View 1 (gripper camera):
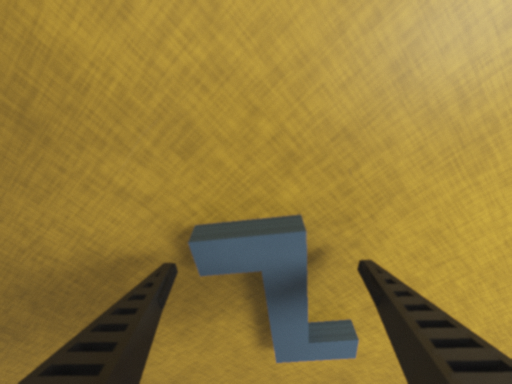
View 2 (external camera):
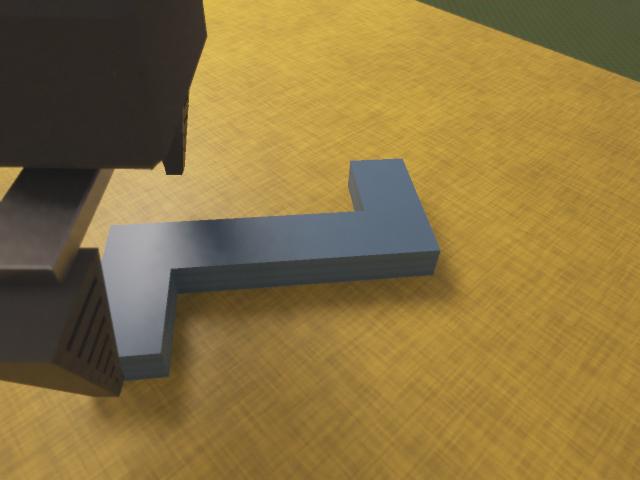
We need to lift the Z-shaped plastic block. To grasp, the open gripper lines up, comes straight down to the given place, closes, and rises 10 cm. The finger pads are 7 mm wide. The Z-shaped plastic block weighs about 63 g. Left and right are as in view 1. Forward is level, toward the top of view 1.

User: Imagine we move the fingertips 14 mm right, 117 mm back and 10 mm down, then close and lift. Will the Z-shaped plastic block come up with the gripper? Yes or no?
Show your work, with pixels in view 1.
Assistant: Open fingertips: [222, 359] and [338, 358]
Their height above the table: 7 mm
Way in: clear.
Between the pads: nothing. They close 7 mm to the side of it.
Answer: No

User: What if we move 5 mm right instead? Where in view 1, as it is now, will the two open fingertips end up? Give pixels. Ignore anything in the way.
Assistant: [187, 267] and [368, 264]
